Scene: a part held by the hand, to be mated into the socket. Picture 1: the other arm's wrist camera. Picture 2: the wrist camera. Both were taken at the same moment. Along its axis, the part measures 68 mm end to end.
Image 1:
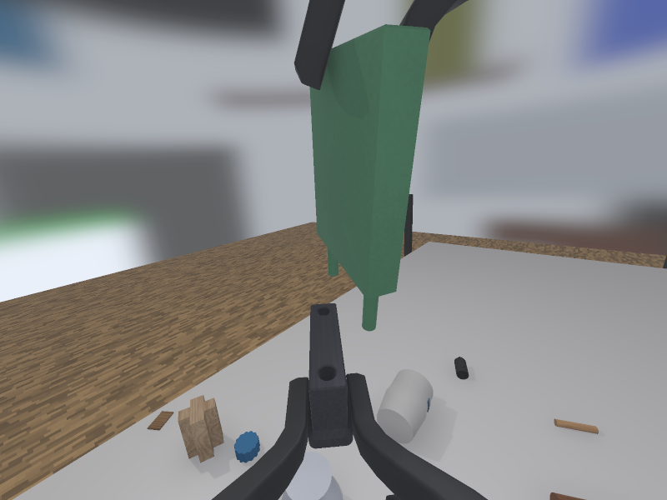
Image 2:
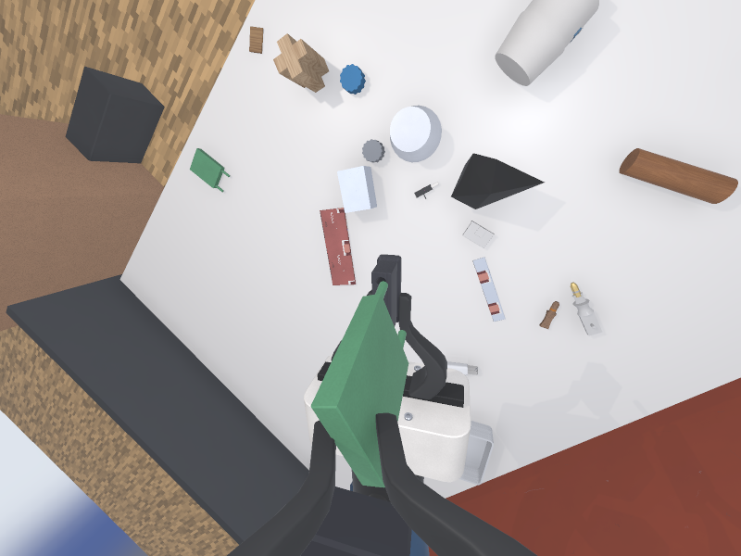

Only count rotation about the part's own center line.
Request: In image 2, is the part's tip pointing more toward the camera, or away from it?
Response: Away

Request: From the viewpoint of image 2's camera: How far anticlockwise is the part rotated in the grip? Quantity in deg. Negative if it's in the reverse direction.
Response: 20

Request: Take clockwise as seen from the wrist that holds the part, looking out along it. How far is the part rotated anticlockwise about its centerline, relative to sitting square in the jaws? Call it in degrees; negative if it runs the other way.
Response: 20

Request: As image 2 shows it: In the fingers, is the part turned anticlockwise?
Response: Yes

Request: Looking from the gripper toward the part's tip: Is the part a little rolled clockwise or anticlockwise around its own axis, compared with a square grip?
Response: Anticlockwise
